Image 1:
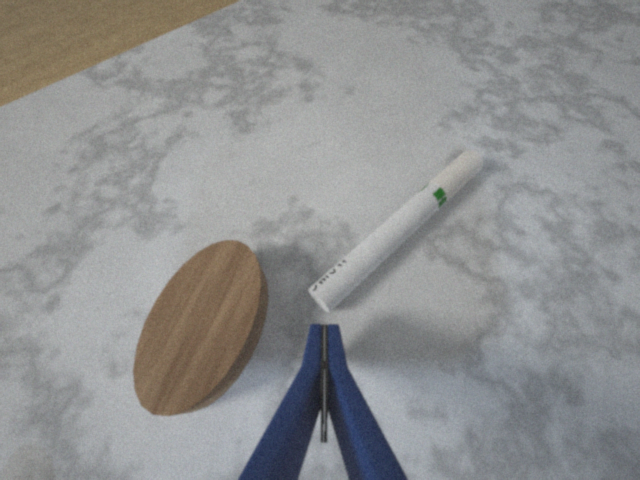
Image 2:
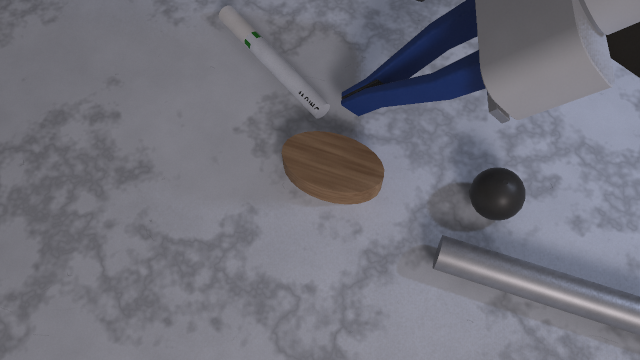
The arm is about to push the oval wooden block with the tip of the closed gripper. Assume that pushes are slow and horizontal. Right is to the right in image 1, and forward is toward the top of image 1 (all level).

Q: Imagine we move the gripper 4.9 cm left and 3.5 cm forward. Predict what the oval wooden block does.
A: It slides, and turns counterclockwise by about 25° (seen from above).
